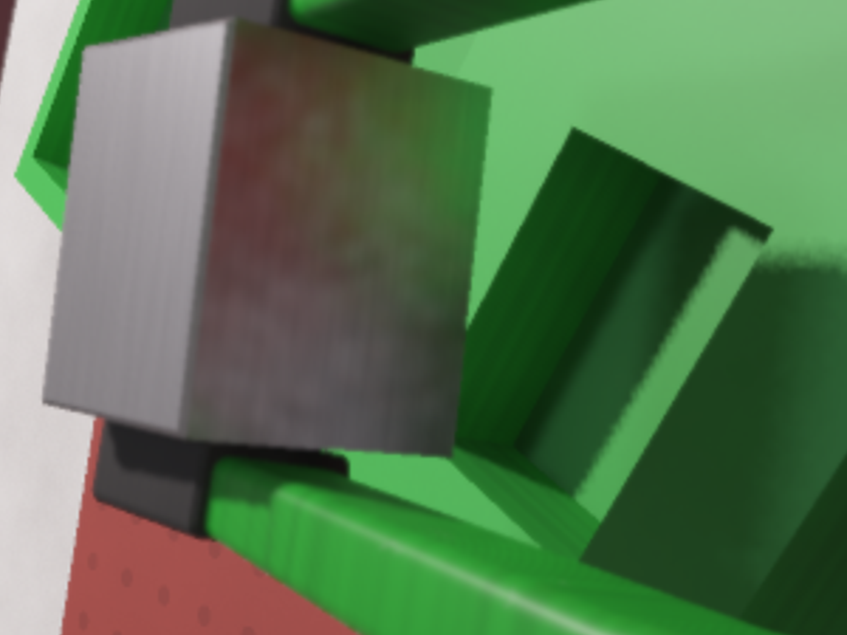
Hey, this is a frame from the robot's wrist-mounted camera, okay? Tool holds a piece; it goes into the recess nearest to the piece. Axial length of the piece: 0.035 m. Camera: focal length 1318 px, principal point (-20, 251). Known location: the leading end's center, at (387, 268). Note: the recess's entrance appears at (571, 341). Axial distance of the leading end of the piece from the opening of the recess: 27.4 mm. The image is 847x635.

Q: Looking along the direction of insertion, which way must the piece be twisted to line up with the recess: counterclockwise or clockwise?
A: clockwise
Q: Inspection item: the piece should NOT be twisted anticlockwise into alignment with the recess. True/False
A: True
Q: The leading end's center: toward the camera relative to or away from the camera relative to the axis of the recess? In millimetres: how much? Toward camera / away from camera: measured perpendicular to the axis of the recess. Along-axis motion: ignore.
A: away, 1 mm
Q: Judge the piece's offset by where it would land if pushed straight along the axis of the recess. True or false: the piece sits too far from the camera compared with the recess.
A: True
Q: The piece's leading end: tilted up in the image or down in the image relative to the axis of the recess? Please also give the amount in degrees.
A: up, 3 degrees
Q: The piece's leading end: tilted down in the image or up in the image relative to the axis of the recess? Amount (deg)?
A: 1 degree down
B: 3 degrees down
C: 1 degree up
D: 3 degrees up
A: D
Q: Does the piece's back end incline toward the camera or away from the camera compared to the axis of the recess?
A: toward
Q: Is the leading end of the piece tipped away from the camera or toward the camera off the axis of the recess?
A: away
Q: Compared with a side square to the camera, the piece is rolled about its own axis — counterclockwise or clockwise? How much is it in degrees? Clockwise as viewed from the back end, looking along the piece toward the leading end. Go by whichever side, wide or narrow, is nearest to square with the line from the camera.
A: counterclockwise, 5 degrees
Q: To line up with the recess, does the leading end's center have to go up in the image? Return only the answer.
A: no
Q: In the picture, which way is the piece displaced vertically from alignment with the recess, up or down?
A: Up
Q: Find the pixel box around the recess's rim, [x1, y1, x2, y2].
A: [414, 125, 774, 574]
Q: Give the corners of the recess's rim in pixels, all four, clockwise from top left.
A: (572, 125), (774, 228), (570, 574), (414, 429)
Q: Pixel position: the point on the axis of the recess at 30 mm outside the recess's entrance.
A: (369, 298)
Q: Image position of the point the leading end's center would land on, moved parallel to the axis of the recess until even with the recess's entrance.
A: (568, 310)
